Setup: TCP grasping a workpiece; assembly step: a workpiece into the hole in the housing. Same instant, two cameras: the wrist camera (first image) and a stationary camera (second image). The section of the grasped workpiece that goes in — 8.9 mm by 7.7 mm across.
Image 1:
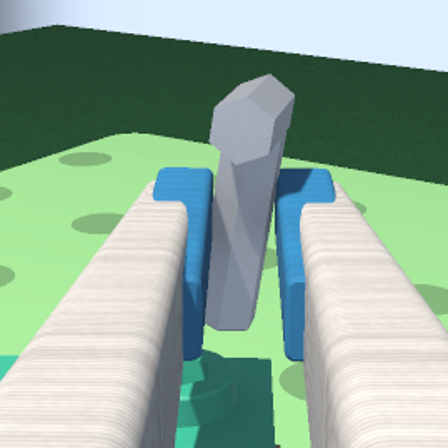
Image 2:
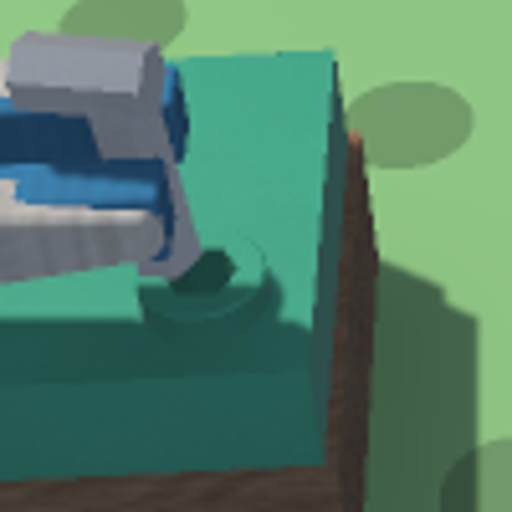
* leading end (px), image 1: [224, 320]
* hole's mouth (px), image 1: [180, 370]
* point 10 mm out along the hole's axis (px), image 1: [179, 306]
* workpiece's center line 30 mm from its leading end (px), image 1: [258, 115]
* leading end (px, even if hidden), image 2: [167, 254]
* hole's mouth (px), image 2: [200, 271]
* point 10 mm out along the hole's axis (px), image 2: [188, 209]
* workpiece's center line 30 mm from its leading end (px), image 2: [114, 81]
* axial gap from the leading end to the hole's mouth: 8.8 mm
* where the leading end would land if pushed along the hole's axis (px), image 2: [179, 309]
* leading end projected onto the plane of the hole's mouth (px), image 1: [224, 377]

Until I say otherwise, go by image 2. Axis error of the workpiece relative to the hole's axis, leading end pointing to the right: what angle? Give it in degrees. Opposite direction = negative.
3

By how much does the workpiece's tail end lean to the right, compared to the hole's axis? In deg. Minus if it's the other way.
-3

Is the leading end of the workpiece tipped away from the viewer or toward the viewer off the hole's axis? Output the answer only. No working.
away

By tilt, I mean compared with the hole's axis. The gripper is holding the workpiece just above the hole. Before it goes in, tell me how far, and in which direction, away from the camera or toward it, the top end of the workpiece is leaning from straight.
8 degrees, toward the camera

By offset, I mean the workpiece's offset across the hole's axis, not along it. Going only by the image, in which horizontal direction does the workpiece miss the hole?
Leftward

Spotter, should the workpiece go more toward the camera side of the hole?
No

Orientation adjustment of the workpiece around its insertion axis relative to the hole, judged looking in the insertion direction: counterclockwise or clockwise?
counterclockwise

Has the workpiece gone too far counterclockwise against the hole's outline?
No

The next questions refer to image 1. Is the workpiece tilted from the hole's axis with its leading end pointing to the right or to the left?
left

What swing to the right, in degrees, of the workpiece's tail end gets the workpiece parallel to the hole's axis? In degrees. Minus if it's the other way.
-8
